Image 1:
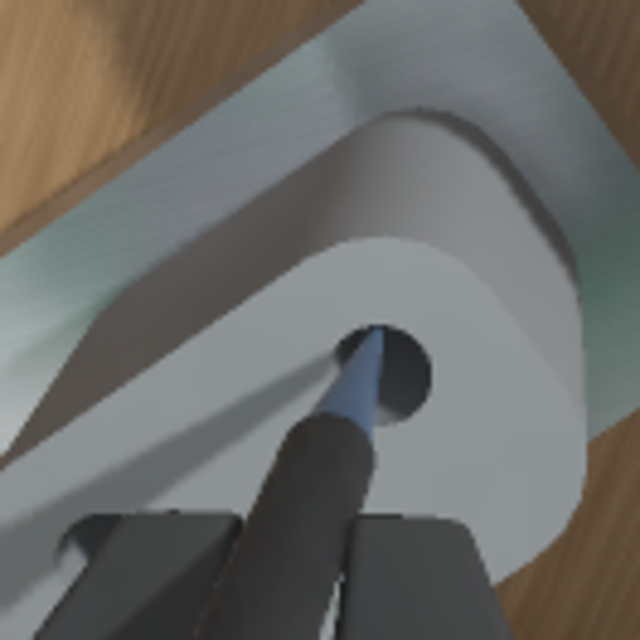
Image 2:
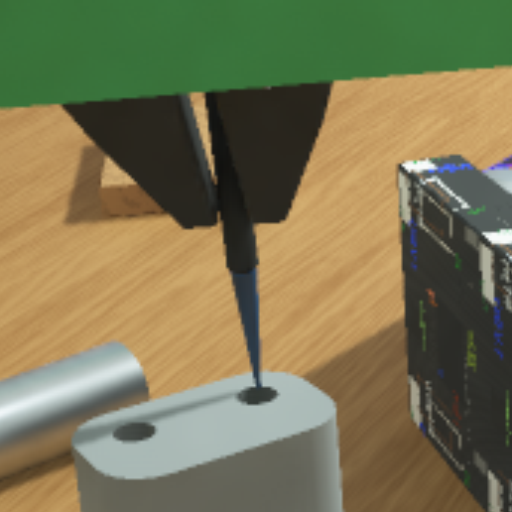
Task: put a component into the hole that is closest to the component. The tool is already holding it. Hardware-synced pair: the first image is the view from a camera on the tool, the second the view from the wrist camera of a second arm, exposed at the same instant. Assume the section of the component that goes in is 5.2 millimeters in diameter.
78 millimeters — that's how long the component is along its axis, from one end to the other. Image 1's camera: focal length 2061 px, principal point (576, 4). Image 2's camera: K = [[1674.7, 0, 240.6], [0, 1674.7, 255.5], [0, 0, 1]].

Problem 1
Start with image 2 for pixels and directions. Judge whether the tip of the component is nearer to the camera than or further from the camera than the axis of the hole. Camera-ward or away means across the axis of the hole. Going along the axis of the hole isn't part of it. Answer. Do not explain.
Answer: further

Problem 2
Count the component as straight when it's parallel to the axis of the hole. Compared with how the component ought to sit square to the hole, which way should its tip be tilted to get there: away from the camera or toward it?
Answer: Away from the camera

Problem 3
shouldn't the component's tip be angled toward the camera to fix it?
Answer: no
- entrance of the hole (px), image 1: (379, 375)
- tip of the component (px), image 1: (377, 333)
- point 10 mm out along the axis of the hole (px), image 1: (367, 426)
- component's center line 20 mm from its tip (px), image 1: (338, 430)
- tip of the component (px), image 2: (258, 386)
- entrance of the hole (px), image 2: (257, 395)
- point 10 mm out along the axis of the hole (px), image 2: (252, 347)
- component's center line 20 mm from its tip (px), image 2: (246, 290)
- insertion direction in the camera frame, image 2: [0.08, 0.93, 0.35]
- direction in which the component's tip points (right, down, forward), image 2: [0.12, 0.94, 0.33]
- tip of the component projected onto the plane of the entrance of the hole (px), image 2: (258, 387)
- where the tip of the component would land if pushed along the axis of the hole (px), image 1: (377, 333)
